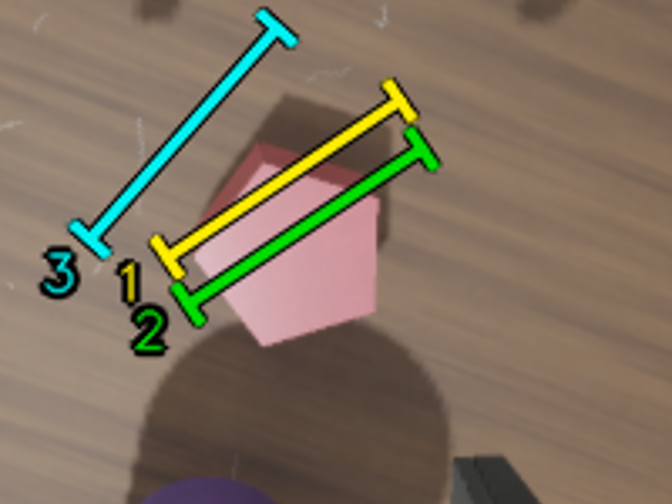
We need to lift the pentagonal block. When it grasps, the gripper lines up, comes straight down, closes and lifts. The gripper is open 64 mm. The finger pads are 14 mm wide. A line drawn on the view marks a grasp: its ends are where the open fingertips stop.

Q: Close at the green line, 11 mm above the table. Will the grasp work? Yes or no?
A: Yes
